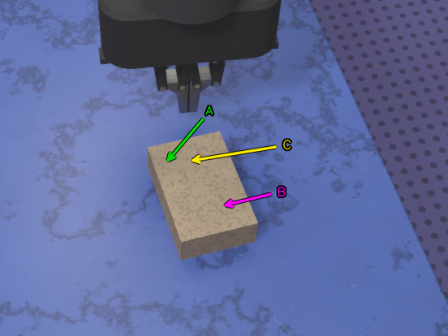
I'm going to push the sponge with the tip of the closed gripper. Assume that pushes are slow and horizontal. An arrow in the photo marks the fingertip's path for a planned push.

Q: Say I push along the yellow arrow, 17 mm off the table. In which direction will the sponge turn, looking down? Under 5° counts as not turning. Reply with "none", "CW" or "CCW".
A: CCW
